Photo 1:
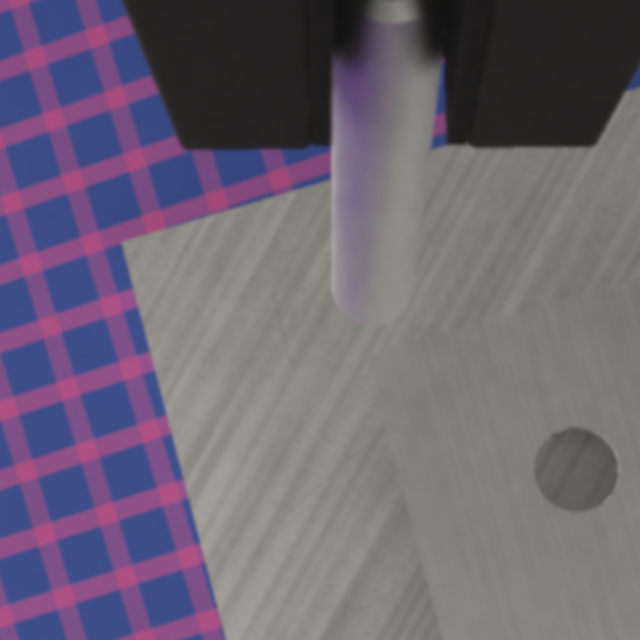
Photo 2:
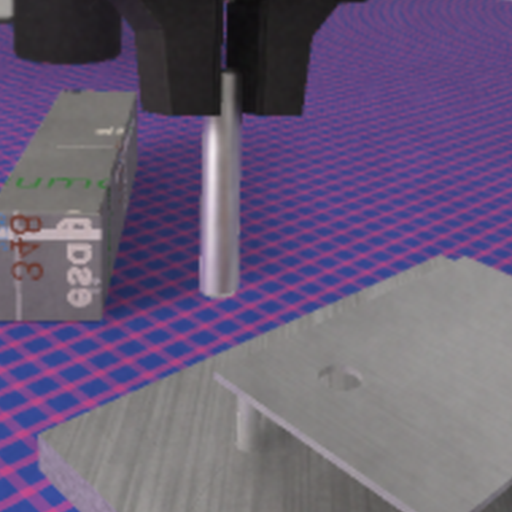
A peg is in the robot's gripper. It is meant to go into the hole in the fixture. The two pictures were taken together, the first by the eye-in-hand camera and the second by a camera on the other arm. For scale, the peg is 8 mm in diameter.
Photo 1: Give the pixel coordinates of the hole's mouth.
[577, 469]
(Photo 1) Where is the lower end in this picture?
[371, 292]
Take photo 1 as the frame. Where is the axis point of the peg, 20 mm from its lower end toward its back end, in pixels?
[378, 184]
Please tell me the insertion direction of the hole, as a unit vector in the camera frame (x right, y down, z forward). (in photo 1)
[0.09, 0.02, 1.00]
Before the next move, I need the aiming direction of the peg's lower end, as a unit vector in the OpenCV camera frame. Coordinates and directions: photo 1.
[0.00, 0.23, 0.97]
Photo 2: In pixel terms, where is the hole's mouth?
[340, 377]
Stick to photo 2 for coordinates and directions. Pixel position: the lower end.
[218, 293]
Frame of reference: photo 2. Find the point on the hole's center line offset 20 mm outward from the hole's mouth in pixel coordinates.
[347, 292]
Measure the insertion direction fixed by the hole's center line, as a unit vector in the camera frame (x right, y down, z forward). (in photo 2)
[-0.07, 0.96, 0.28]
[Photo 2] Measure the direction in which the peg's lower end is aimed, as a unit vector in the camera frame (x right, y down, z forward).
[-0.03, 1.00, 0.05]
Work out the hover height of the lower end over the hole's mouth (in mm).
16.5
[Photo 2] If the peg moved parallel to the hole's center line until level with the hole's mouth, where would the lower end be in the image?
[216, 362]
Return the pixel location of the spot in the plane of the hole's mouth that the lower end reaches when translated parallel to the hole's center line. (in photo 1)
[380, 329]
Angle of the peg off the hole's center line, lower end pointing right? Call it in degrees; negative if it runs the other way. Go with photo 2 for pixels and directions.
1.8
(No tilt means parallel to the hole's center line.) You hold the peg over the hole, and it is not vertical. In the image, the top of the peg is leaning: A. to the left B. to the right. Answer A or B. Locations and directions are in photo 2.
A
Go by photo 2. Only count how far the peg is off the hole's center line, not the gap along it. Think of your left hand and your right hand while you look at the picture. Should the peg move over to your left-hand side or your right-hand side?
It should move over to the right-hand side.
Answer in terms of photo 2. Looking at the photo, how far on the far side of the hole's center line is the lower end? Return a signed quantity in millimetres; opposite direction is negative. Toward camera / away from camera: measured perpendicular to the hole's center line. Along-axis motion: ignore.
3.2
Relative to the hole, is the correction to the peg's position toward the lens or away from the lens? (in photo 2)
Toward the lens
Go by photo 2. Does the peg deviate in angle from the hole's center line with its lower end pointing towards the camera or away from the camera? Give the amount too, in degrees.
13.3 deg towards
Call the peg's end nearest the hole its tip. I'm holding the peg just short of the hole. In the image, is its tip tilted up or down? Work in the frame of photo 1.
Down
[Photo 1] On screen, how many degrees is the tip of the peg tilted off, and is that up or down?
12.4°, down
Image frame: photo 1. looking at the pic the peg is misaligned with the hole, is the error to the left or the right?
to the left
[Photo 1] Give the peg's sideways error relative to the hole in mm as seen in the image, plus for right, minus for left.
-21.8 mm
